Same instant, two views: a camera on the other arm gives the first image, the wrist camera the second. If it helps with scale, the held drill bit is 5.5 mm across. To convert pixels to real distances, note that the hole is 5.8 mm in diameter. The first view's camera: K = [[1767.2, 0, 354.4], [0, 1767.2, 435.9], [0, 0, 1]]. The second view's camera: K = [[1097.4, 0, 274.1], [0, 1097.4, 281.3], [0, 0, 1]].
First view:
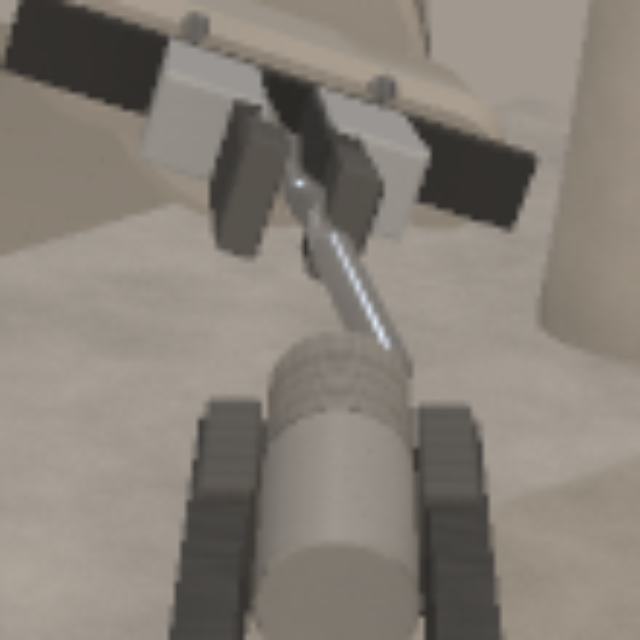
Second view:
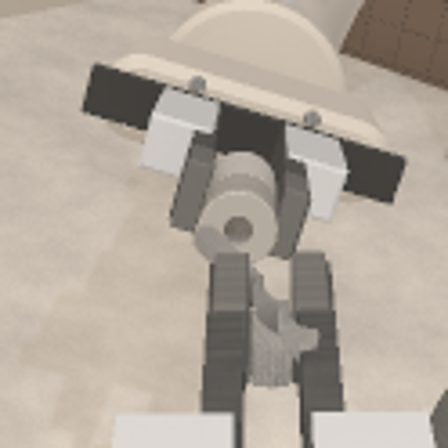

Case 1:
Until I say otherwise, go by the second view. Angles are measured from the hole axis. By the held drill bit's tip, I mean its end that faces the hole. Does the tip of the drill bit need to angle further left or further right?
Further right
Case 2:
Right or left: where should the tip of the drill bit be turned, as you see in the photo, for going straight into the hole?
right
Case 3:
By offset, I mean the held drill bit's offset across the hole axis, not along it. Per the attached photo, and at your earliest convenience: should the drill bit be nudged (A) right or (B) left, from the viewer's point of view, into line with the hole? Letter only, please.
A
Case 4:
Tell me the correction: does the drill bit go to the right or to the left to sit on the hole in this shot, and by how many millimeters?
To the right, 6.2 millimeters
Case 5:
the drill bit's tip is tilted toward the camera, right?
no
